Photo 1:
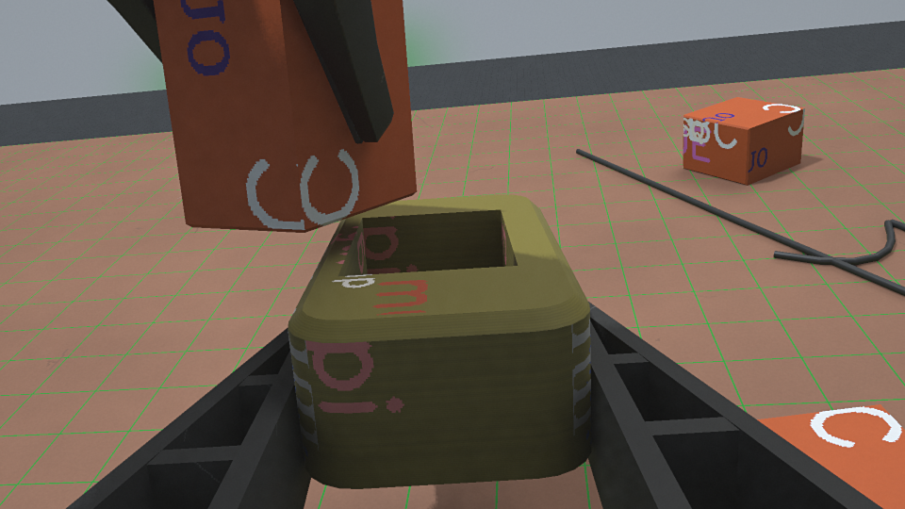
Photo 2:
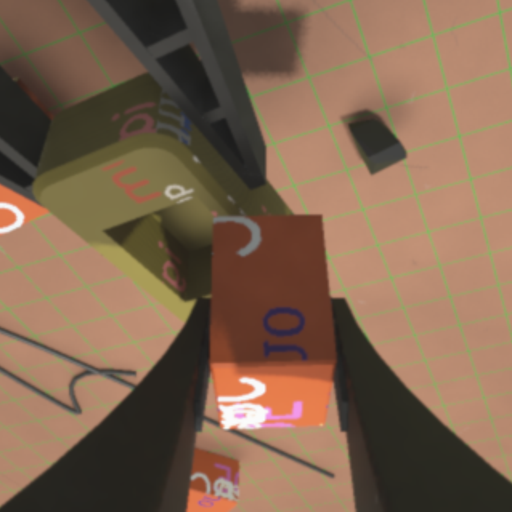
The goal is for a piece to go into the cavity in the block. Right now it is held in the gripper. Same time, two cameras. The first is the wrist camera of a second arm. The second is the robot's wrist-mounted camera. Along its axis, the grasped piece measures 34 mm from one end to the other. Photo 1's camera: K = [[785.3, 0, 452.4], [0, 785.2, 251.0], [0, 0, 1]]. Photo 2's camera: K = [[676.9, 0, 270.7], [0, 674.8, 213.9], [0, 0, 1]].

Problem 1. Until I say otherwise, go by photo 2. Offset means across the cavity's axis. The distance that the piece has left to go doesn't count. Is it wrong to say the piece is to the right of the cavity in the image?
No
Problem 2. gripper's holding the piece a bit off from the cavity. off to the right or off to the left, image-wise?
to the right
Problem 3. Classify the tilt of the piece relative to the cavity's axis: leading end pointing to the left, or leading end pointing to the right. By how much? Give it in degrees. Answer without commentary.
left, 2 deg
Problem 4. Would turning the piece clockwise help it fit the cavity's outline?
No.
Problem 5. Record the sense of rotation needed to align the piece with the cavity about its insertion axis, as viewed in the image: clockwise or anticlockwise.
anticlockwise
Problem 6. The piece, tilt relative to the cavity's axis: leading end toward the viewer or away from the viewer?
toward
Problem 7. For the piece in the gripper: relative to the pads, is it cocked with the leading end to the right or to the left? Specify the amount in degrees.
left, 2 deg
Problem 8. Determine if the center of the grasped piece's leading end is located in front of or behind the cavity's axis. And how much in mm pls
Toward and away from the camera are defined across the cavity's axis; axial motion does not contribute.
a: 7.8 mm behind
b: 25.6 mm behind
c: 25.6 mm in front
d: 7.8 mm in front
d
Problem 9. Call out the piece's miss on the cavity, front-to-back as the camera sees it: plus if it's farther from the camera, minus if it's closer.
-7.8 mm
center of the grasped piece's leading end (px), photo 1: [309, 210]
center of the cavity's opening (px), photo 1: [429, 238]
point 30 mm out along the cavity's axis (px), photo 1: [416, 47]
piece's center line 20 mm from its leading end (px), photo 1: [296, 85]
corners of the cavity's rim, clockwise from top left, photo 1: [362, 218], [500, 209], [517, 265], [337, 276]
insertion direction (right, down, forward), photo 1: [0.06, 0.96, 0.28]
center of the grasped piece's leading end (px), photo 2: [267, 255]
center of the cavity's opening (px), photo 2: [190, 254]
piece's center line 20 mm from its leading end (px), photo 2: [270, 335]
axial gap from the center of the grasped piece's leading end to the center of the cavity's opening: 5.2 mm
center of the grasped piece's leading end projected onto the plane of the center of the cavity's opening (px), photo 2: [267, 237]
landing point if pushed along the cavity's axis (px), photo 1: [312, 241]
